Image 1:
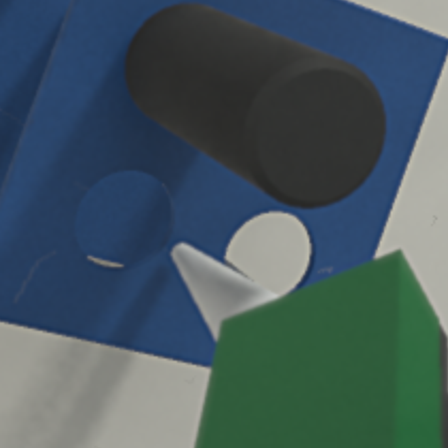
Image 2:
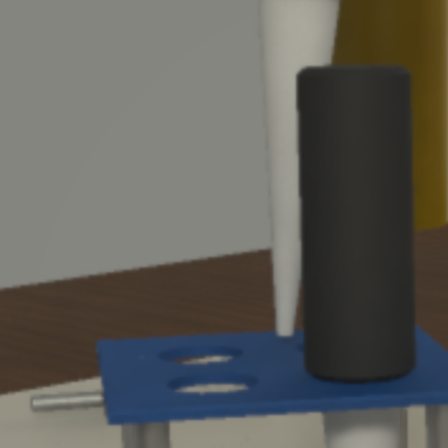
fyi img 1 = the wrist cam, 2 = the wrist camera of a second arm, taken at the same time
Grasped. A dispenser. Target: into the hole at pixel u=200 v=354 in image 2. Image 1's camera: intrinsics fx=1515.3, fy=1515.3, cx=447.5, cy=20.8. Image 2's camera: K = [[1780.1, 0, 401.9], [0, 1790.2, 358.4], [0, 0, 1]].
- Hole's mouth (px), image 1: (270, 259)
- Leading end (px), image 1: (181, 253)
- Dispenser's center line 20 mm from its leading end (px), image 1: (227, 300)
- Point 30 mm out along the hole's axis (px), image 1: (372, 335)
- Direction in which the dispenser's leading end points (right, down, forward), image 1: [-0.41, -0.12, 0.90]
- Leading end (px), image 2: (284, 334)
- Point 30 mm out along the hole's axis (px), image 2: (191, 146)
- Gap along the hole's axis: 1.9 mm
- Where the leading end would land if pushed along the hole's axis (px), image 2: (285, 347)
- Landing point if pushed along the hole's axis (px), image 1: (176, 248)

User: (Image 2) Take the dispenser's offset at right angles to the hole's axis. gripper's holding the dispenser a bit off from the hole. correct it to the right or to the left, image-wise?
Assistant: to the left

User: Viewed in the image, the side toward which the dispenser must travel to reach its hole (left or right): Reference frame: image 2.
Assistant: Left

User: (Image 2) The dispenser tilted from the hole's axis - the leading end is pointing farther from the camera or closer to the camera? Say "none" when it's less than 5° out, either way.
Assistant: none

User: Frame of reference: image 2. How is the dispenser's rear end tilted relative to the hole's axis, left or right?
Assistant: Right

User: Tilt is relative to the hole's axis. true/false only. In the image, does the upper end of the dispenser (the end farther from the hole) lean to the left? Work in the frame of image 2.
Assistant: false

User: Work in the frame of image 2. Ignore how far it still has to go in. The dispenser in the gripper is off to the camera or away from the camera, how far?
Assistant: Away from the camera, 3.0 mm.
